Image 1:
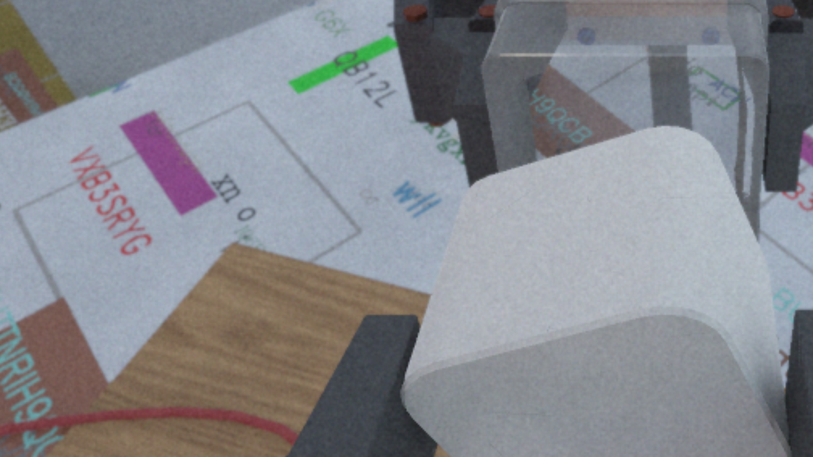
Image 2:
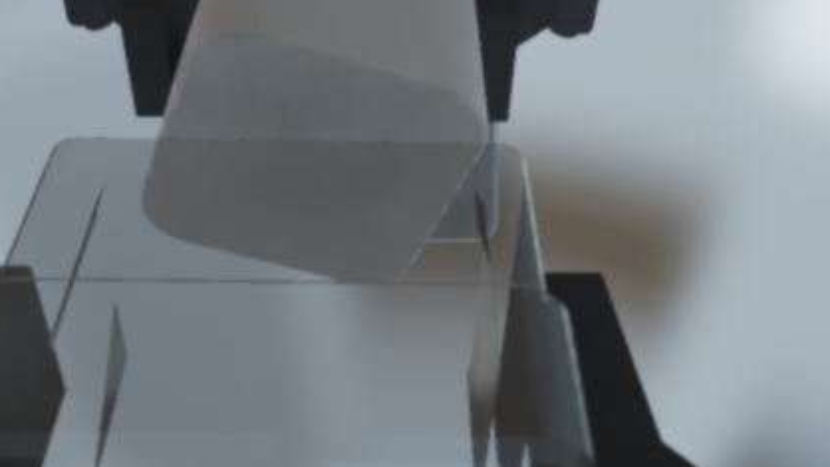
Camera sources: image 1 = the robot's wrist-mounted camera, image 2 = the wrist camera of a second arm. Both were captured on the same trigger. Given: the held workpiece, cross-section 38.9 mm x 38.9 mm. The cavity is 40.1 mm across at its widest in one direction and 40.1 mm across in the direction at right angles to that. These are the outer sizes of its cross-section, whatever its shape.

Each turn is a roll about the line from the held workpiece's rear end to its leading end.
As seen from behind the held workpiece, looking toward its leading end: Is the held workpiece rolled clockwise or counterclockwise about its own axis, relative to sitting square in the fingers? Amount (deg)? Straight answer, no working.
20 deg counterclockwise
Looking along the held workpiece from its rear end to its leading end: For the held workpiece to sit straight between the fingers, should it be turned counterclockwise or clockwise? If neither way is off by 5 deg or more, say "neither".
clockwise
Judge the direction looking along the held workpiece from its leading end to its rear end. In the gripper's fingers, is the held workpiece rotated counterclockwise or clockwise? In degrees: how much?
20 deg clockwise
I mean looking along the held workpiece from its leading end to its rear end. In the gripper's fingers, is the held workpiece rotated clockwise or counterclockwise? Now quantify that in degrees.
20 deg clockwise
